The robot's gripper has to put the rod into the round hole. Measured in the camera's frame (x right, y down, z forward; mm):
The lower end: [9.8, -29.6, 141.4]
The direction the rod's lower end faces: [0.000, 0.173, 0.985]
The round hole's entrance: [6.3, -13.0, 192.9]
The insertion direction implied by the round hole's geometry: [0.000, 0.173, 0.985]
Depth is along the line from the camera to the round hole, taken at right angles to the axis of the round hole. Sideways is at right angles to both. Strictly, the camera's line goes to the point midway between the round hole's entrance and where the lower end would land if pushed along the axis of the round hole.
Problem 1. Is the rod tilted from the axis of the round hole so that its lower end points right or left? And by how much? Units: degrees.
0°
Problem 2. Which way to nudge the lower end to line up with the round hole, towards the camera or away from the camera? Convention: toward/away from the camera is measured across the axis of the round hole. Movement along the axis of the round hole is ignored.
towards
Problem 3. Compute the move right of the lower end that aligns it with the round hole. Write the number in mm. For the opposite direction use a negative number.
-2.3
